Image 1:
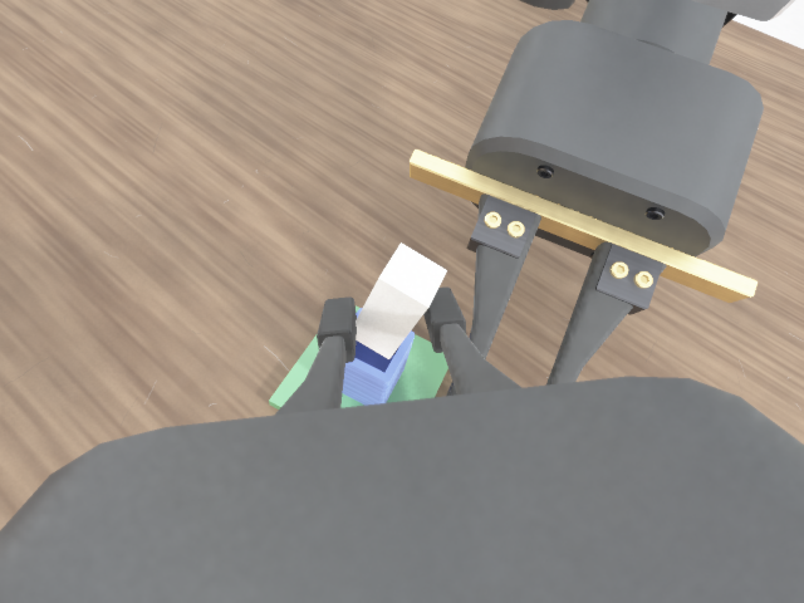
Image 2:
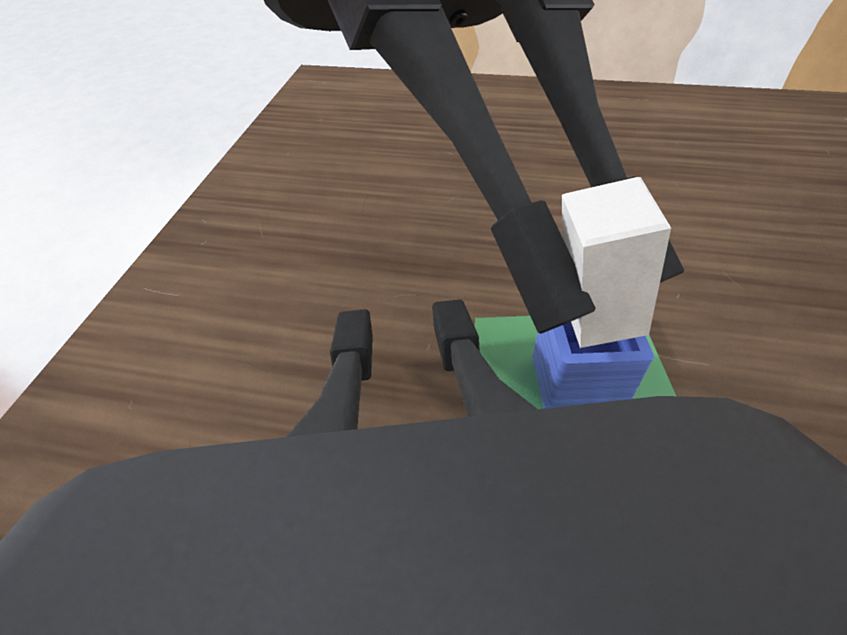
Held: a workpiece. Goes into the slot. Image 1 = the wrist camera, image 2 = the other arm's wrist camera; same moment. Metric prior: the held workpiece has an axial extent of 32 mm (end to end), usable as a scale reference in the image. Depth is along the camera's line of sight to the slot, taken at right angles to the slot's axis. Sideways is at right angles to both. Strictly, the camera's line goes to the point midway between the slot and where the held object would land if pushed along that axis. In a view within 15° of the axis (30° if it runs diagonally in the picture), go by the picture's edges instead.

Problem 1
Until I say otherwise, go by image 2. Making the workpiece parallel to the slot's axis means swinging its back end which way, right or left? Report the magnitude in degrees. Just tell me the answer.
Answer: Right, 9°

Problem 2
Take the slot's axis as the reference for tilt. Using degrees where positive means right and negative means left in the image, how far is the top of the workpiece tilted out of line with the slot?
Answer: -9°

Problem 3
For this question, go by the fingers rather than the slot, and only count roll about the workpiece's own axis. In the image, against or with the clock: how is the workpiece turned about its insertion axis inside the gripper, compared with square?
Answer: with the clock

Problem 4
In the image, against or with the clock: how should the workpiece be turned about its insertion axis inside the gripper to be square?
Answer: against the clock

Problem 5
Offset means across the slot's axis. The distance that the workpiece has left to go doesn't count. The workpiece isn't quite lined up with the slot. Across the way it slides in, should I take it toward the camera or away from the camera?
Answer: away

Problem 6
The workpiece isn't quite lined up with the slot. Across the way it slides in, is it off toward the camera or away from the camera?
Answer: toward

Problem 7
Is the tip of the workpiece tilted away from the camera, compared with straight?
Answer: Yes

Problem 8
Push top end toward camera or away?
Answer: away

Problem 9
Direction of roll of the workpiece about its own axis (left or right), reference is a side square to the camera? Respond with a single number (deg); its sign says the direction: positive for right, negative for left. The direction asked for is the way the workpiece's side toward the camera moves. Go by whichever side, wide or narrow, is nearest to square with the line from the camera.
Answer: 21

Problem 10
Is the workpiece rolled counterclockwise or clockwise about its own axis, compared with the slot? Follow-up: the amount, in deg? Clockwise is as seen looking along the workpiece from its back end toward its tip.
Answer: Counterclockwise, 2°
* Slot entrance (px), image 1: (374, 343)
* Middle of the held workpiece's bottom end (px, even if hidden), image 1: (377, 331)
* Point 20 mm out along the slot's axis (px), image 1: (380, 307)
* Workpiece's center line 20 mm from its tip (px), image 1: (399, 297)
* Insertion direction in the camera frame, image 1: [-0.14, 0.58, 0.80]
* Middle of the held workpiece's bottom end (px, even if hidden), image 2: (603, 317)
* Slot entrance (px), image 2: (596, 326)
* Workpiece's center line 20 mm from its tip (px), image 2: (609, 255)
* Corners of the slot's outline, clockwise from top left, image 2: (556, 304), (619, 301), (640, 351), (571, 353)
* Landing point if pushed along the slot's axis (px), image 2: (598, 331)
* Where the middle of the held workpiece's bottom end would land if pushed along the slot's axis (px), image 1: (376, 339)

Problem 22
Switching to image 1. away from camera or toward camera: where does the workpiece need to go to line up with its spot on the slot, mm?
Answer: toward camera, 1.5 mm

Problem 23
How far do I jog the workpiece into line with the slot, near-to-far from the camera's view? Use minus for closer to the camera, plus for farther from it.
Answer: -1.5 mm
